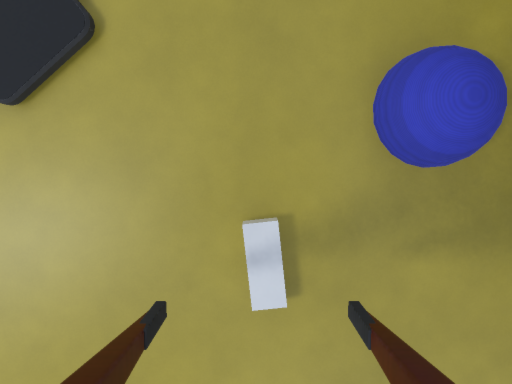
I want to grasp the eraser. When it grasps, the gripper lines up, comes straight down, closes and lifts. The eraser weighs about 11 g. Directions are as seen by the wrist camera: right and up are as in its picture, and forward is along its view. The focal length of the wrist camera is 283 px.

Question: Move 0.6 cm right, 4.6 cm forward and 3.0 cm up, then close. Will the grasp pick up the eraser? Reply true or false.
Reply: true
